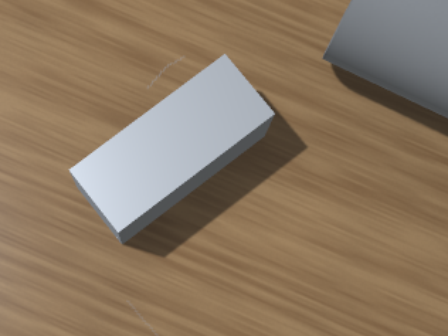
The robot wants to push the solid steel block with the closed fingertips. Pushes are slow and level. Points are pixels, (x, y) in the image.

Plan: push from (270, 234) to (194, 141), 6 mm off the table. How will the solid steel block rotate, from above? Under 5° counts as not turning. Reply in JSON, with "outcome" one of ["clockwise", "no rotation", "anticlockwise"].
{"outcome": "anticlockwise"}
